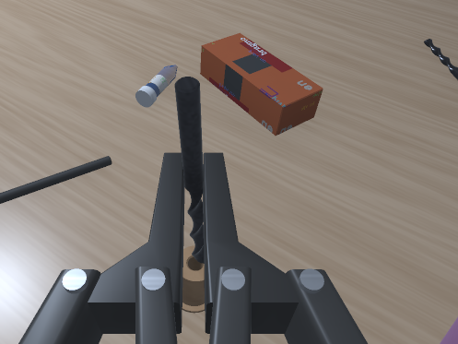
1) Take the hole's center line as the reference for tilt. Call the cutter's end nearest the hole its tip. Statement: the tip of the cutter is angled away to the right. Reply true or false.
true

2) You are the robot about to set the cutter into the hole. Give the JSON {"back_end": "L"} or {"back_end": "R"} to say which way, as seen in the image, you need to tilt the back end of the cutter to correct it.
{"back_end": "R"}

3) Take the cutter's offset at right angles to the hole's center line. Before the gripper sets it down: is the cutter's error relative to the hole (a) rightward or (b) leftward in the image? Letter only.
a

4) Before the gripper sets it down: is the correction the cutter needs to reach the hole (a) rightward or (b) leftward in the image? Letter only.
b

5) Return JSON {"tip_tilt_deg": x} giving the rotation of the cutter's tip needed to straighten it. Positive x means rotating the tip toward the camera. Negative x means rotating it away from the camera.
{"tip_tilt_deg": 4}

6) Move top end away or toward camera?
away
